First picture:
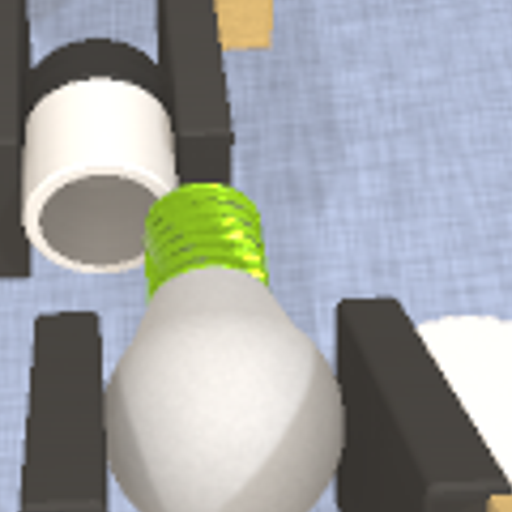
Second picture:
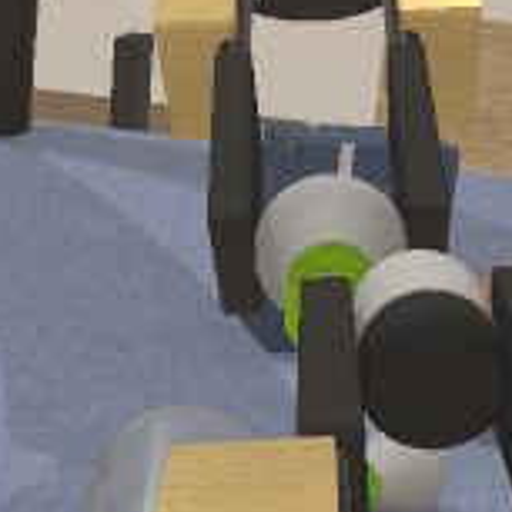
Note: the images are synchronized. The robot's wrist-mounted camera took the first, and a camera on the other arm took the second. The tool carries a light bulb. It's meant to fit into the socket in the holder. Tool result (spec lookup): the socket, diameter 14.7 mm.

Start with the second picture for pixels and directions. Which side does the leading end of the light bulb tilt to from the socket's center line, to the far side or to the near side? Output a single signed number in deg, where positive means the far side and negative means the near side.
0
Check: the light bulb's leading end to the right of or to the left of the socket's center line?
Left
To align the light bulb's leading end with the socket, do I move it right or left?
Right
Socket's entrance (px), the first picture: (102, 221)
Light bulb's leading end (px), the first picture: (201, 223)
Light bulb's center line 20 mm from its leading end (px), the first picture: (215, 352)
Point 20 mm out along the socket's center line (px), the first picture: (108, 350)
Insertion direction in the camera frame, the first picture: [-0.05, -0.73, 0.69]
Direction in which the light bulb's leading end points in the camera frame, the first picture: [-0.04, -0.73, 0.69]
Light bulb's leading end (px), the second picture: (333, 318)
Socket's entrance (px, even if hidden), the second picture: (417, 311)
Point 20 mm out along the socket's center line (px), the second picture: (406, 263)
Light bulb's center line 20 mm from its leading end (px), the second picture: (331, 270)
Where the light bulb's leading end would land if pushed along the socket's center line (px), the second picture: (333, 319)
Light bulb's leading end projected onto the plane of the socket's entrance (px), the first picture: (201, 220)
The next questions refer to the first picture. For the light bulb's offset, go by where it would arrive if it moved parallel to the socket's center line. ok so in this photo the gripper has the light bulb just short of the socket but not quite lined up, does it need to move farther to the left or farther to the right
farther to the left
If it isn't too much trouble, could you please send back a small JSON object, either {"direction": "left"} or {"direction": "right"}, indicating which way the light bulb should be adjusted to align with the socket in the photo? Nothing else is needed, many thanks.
{"direction": "left"}
